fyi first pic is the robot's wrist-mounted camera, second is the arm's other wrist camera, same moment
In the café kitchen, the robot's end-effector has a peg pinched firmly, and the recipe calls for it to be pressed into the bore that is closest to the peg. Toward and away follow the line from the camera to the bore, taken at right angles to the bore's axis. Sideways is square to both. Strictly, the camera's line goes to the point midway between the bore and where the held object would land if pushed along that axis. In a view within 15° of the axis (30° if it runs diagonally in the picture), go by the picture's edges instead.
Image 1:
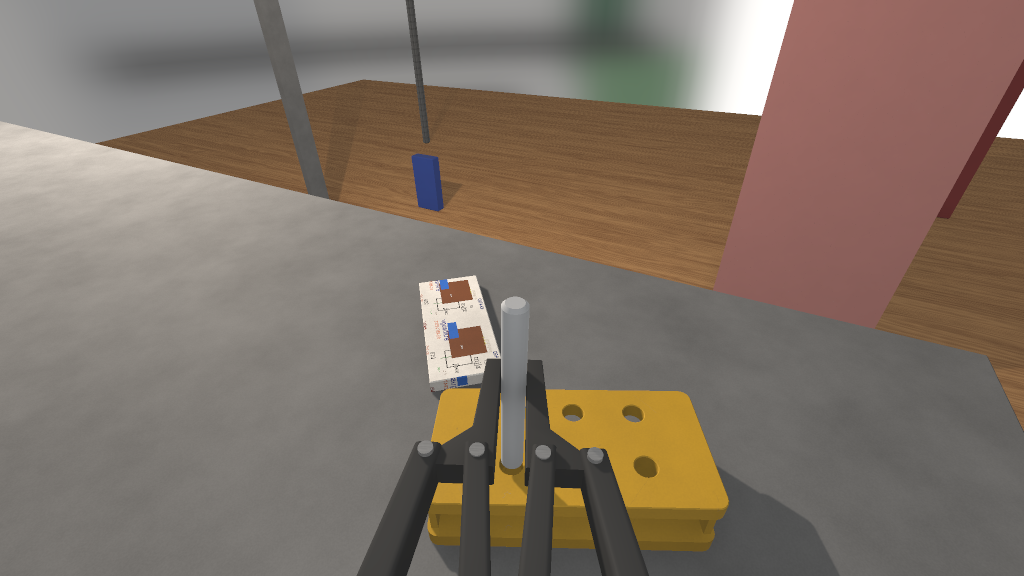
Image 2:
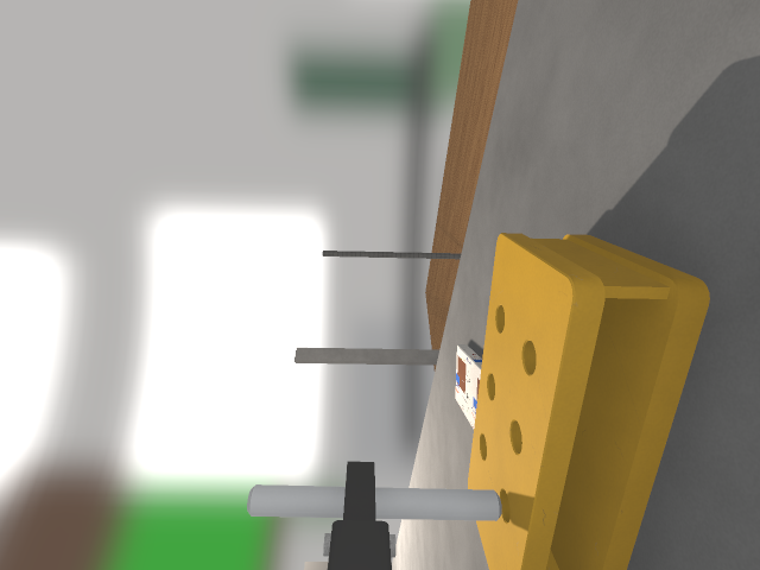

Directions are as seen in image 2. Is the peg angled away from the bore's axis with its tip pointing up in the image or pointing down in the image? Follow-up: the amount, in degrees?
Down, 0.6°
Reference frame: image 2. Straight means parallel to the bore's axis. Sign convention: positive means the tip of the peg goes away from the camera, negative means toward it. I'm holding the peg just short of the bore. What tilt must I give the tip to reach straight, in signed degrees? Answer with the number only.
-1.7
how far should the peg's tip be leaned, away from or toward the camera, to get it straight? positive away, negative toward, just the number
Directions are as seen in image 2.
-1.7°
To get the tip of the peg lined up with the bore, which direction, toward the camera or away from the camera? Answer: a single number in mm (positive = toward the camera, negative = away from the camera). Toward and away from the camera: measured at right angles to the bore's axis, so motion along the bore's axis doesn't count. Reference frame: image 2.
-0.2
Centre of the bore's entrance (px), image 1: (511, 464)
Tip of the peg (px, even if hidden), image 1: (511, 461)
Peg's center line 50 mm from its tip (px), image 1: (513, 376)
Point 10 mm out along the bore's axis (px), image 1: (510, 449)
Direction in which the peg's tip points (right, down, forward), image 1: [-0.01, 0.82, 0.57]
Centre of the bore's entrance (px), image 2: (504, 505)
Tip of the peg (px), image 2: (498, 505)
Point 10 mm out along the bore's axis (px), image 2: (475, 505)
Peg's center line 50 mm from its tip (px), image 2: (349, 502)
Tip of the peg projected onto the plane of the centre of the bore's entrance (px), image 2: (504, 505)
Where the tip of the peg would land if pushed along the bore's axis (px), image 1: (512, 464)
